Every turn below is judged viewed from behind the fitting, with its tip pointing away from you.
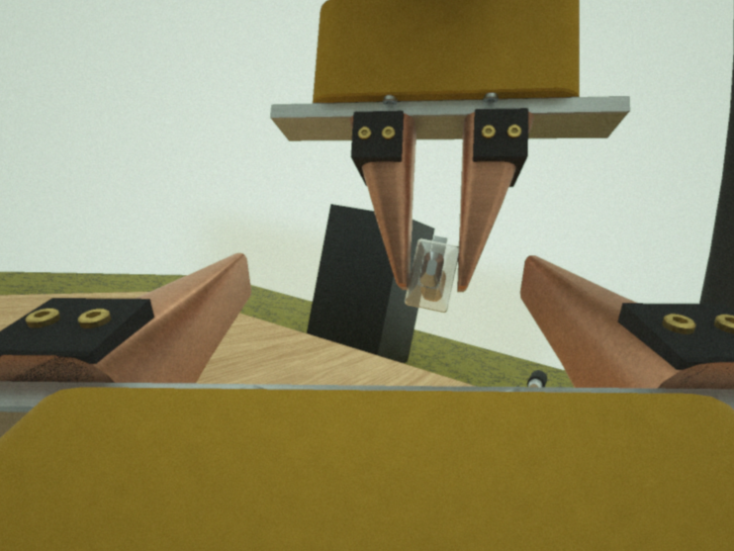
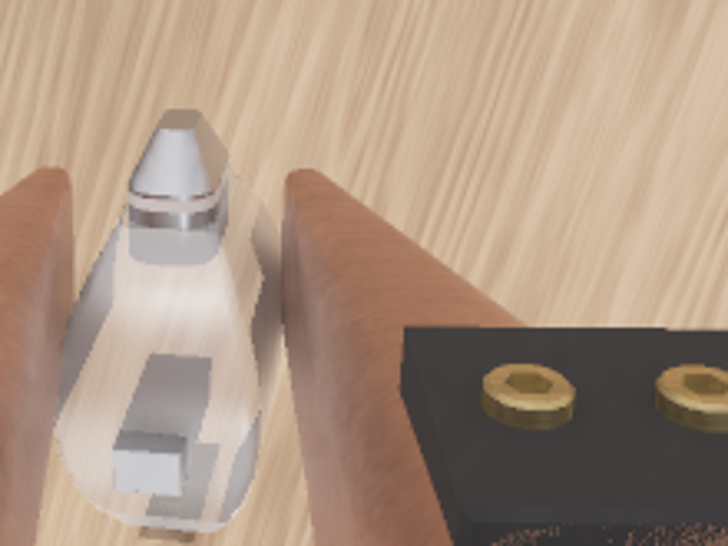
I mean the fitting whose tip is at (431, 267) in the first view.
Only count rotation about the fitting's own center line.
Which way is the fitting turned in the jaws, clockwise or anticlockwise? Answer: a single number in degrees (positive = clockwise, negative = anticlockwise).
-9.5
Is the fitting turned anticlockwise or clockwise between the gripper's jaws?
anticlockwise
